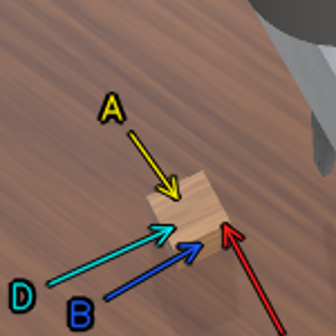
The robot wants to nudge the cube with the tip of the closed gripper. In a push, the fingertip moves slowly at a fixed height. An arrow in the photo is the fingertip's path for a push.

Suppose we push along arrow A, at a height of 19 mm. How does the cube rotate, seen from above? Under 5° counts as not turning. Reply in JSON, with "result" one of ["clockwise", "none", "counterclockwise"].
{"result": "none"}
